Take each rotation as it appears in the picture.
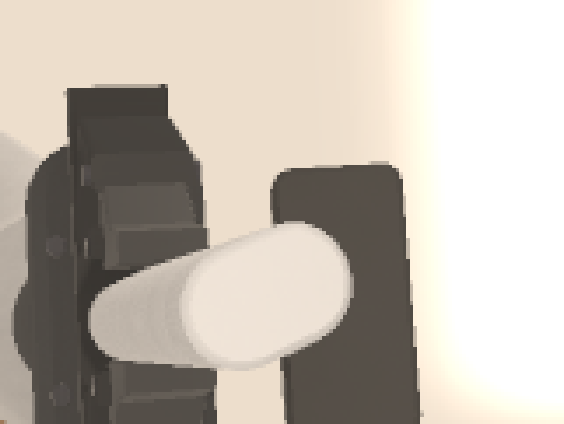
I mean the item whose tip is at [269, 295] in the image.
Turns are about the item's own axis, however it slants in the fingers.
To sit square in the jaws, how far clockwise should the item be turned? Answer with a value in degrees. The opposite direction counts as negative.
20.8

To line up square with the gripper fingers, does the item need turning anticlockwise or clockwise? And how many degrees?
Clockwise, 20.8°
